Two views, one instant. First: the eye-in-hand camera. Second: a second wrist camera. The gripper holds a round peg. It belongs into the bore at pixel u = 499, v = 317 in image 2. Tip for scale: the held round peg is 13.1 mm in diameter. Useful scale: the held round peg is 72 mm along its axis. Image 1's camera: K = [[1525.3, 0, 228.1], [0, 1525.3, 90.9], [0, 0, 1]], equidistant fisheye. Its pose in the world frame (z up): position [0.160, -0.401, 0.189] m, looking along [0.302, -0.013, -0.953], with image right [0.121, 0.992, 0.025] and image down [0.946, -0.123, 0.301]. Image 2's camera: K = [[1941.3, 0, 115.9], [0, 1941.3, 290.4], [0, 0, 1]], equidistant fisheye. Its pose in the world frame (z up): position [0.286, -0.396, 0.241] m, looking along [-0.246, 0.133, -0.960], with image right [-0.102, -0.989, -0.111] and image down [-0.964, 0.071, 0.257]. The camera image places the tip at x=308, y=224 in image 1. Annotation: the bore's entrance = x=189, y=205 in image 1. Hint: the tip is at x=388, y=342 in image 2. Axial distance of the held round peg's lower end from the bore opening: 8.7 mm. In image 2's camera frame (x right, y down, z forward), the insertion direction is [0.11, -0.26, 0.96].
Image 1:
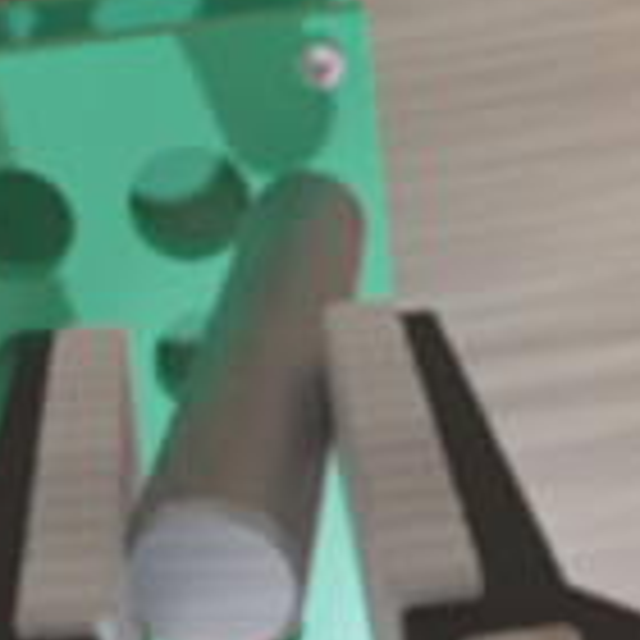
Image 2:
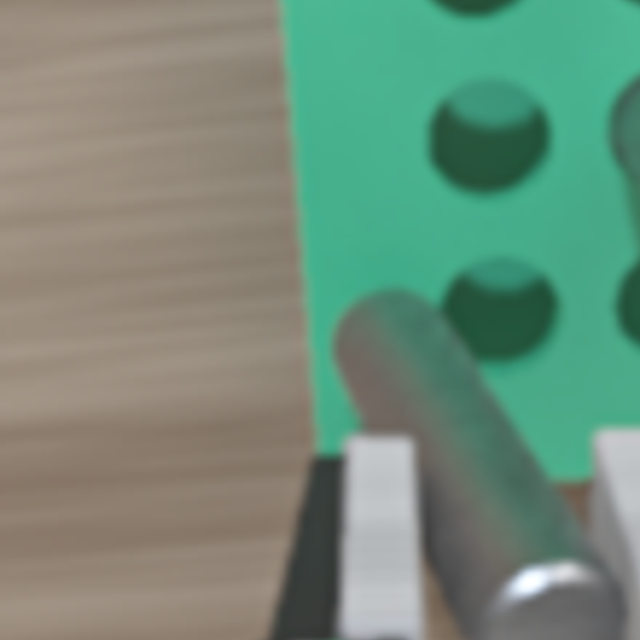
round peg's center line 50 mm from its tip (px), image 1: x=250, y=439
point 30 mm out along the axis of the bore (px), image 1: x=190, y=320
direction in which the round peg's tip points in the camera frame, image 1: [0.14, -0.26, 0.96]
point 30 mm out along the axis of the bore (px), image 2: x=523, y=398
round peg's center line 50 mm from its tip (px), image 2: x=494, y=530
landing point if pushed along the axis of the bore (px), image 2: x=386, y=320
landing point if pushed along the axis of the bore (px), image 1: x=302, y=195

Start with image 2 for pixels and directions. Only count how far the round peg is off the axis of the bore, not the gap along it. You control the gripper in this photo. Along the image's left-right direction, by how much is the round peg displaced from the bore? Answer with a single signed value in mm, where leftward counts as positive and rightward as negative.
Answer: +13 mm

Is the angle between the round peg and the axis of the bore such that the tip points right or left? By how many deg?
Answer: left, 9°

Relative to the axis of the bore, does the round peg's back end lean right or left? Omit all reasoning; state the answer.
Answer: right

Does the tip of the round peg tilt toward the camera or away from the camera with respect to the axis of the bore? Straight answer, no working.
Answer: toward

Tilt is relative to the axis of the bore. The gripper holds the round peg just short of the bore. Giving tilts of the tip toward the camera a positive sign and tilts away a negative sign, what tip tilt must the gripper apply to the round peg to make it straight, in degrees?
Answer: -5°

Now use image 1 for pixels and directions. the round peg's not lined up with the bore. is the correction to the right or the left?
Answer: to the left

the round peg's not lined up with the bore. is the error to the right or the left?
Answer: to the right
